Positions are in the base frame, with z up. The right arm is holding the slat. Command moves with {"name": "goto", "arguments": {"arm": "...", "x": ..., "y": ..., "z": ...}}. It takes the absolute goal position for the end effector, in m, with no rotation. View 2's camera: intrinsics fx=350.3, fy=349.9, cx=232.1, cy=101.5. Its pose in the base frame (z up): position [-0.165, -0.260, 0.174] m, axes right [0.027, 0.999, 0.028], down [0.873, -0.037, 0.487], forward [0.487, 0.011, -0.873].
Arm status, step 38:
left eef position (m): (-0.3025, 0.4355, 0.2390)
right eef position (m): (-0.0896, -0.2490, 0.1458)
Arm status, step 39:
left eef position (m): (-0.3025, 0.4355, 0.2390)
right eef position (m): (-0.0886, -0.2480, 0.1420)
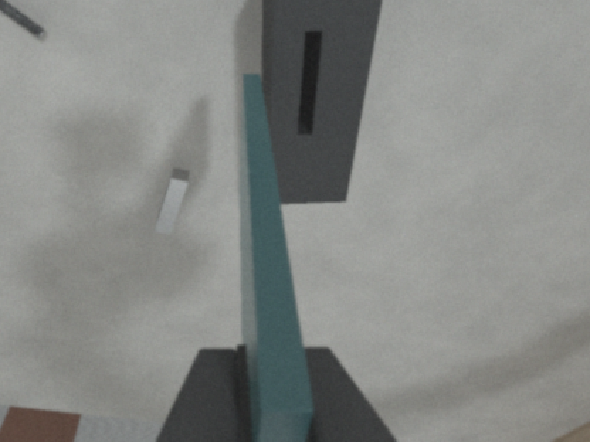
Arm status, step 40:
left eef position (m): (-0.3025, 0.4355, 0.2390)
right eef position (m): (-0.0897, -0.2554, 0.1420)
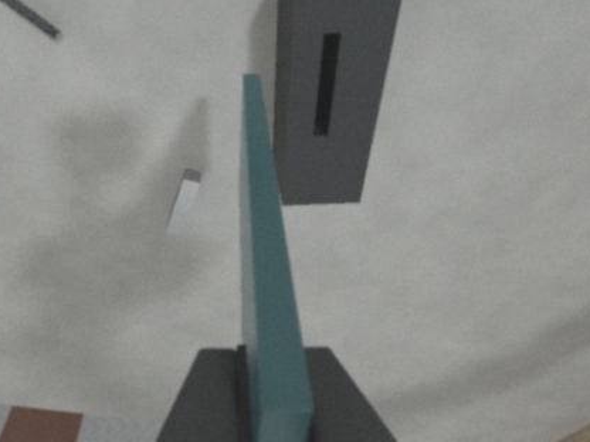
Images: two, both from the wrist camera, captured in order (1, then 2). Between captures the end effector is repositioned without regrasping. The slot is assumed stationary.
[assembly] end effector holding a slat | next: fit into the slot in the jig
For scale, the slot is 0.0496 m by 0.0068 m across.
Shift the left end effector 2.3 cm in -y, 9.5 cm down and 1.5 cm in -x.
{"name": "goto", "arguments": {"arm": "left", "x": -0.3175, "y": 0.4125, "z": 0.1440}}
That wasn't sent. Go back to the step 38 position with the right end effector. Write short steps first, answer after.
Now at (-0.0897, -0.2554, 0.1420)
Move by (0.0001, 0.0064, 0.0038)
x: -0.0897 + 0.0001 = -0.0896
y: -0.2554 + 0.0064 = -0.2490
z: 0.1420 + 0.0038 = 0.1458
Answer: {"name": "goto", "arguments": {"arm": "right", "x": -0.0896, "y": -0.2490, "z": 0.1458}}
